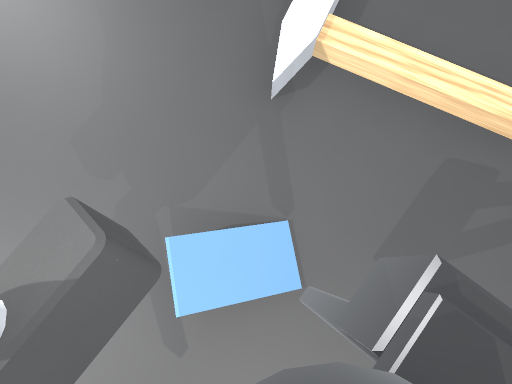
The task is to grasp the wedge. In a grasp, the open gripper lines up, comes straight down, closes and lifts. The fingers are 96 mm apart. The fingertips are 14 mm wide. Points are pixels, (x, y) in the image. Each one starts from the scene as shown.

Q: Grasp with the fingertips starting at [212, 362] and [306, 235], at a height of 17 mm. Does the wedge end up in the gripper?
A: No

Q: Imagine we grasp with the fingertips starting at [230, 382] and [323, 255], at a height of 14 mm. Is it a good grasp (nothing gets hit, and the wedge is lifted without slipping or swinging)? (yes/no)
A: no

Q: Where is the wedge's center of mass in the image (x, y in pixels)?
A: [221, 267]

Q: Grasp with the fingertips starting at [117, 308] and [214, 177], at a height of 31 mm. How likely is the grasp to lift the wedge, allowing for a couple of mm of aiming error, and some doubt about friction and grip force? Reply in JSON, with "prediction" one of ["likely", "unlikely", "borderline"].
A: {"prediction": "unlikely"}

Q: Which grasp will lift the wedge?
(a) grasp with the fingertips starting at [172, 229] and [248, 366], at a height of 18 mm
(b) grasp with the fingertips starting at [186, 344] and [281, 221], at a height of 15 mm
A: (a)
